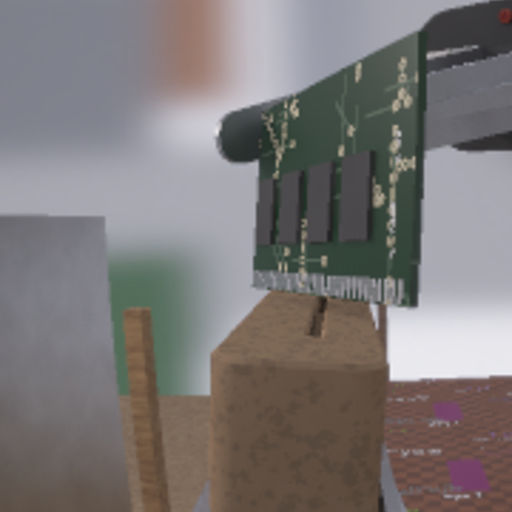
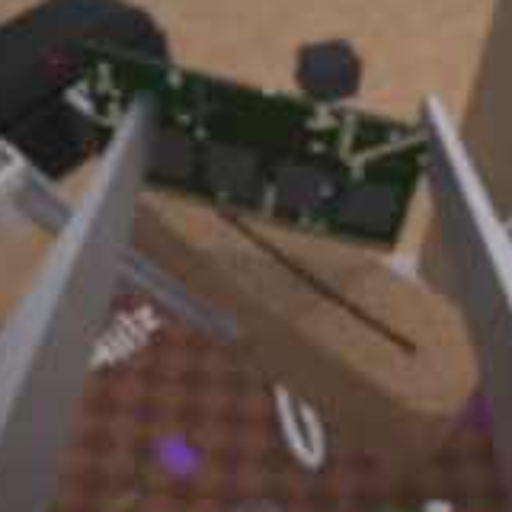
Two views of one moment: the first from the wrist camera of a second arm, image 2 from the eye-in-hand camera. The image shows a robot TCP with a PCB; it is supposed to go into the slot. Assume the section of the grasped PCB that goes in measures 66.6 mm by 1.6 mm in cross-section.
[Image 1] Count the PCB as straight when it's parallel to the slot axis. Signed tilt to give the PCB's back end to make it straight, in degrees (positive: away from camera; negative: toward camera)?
-5°

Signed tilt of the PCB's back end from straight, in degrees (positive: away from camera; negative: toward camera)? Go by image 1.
+5°

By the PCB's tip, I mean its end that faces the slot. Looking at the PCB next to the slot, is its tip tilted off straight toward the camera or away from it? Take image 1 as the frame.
Its tip is tilted off toward the camera.

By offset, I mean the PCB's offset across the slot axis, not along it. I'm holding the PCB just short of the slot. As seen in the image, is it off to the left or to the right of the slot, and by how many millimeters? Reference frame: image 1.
To the left, 1.1 mm

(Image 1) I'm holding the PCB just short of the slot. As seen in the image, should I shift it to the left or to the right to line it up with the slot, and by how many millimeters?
To the right, 1.1 mm

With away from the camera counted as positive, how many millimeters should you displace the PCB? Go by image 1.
13.6 mm

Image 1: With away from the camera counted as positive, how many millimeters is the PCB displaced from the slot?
-13.6 mm

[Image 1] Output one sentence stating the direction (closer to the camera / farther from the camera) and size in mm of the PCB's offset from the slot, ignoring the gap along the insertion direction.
The PCB is 13.6 mm closer to the camera.
